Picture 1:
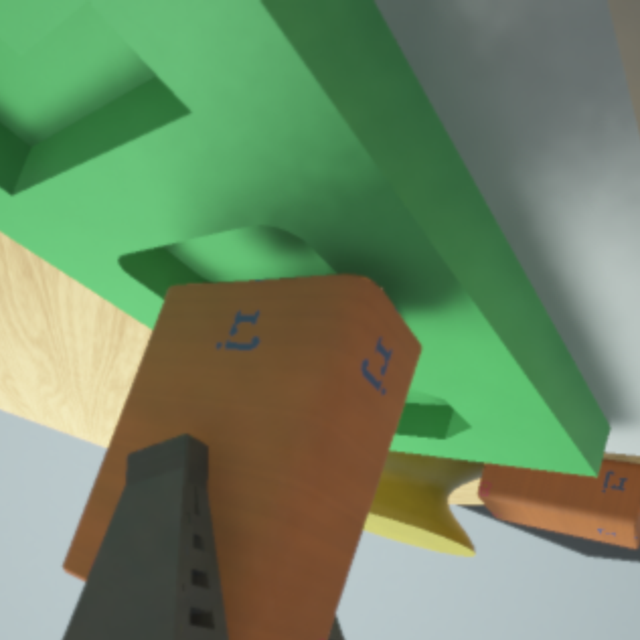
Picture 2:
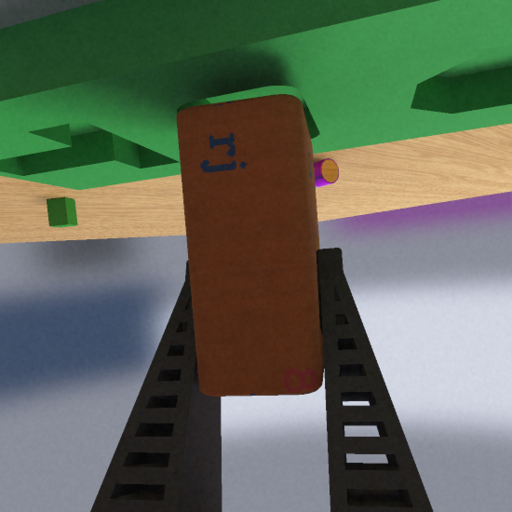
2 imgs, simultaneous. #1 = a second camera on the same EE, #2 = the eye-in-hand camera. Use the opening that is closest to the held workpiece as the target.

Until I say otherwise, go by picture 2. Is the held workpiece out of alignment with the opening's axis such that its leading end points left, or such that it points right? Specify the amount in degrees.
Right, 1 degree

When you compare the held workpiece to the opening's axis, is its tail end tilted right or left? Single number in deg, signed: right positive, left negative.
-1

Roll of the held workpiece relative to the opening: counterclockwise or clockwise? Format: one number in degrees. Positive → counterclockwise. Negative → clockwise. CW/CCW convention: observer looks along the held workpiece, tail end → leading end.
-4

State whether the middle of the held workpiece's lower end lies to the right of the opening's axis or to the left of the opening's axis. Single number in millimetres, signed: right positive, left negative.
-1.0

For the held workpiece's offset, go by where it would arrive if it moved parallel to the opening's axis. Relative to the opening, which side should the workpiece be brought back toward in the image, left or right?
Right

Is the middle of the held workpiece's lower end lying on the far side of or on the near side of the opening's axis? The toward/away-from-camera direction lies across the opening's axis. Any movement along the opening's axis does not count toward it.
Near side

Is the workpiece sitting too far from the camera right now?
No
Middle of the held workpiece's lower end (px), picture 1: (288, 316)
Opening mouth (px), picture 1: (232, 285)
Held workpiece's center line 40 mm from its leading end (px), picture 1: (222, 502)
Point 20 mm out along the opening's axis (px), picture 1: (203, 369)
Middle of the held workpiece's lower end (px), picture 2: (254, 131)
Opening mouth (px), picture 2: (257, 124)
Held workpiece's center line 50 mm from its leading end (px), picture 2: (269, 317)
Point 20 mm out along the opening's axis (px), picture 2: (264, 190)
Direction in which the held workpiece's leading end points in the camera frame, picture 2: [-0.08, -1.00, -0.04]
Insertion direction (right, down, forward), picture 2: [-0.10, -0.99, -0.03]
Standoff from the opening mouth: 6.7 mm
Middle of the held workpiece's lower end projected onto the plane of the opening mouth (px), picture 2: (252, 106)
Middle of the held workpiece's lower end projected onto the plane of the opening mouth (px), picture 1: (298, 286)
